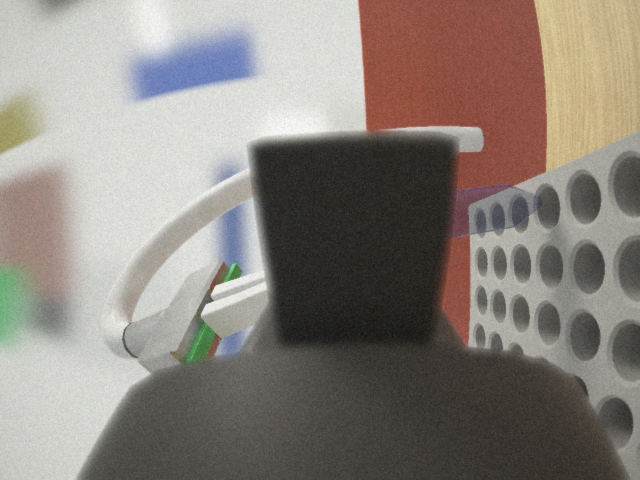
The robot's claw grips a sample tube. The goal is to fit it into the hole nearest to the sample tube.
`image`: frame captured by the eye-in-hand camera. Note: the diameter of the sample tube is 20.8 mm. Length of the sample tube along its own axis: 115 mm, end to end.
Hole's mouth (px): [545, 208]
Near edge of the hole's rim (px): [558, 208]
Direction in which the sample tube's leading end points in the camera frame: [0.98, -0.15, -0.12]
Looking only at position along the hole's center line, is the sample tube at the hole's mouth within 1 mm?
No
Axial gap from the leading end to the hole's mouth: 4.9 mm
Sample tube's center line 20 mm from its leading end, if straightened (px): [506, 200]
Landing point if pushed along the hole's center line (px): [546, 201]
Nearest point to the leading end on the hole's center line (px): [538, 208]
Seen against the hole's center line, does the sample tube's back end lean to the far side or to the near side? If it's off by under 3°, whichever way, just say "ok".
ok
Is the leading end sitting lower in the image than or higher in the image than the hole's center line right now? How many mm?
Higher, 3.2 mm
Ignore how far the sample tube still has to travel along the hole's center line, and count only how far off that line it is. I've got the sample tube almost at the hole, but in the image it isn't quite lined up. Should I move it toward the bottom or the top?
bottom
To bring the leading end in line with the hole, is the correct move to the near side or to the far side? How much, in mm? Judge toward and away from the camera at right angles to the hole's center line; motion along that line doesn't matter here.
Far side, 1.1 mm
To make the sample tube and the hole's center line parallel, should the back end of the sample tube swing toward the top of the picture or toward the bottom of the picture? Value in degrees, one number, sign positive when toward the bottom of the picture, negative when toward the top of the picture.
-7
